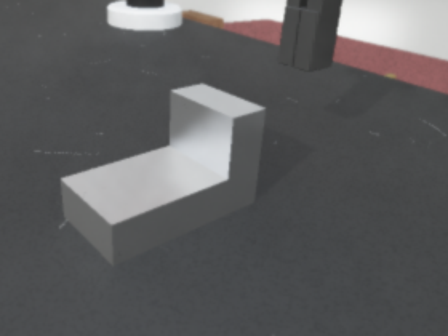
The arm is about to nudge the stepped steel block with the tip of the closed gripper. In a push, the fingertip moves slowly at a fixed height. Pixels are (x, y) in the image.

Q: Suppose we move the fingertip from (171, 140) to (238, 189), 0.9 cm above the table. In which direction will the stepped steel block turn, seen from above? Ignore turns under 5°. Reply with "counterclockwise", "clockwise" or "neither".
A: clockwise
